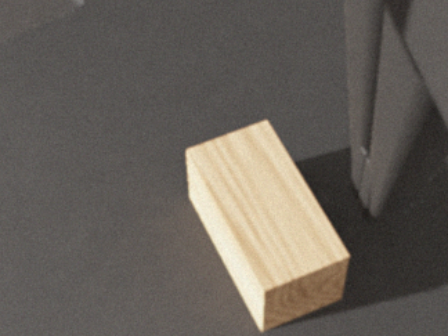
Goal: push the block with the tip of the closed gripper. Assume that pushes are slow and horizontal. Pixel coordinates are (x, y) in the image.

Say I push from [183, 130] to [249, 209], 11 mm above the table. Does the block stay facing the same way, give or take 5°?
Yes.
